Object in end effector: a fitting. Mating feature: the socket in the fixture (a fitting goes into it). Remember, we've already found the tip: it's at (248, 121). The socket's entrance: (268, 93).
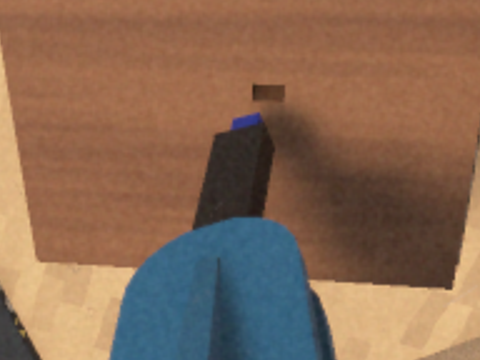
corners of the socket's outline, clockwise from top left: (253, 84), (284, 85), (284, 102), (253, 100)
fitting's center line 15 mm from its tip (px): (236, 181)
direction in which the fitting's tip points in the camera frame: [0.17, -0.69, 0.70]
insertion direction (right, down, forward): [0.16, -0.67, 0.73]
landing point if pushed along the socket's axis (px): (254, 93)
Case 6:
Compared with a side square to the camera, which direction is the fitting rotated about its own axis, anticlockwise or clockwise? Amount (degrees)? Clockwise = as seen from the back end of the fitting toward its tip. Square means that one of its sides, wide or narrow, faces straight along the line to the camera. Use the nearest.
30 degrees anticlockwise
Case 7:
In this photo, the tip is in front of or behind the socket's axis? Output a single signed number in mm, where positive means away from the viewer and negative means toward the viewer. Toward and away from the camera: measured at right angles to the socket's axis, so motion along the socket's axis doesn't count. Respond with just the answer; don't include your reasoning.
0.5
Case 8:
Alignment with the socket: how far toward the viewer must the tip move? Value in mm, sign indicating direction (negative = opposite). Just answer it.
0.5
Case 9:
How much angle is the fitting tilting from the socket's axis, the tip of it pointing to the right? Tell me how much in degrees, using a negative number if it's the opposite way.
0
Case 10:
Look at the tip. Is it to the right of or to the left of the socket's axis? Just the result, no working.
left
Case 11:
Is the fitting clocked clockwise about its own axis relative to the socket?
no
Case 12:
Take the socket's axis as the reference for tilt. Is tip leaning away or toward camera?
toward
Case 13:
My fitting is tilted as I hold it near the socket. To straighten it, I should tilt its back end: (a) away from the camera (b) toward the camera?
b
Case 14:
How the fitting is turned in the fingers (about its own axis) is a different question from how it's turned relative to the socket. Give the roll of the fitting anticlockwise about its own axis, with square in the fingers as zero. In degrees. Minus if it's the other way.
0
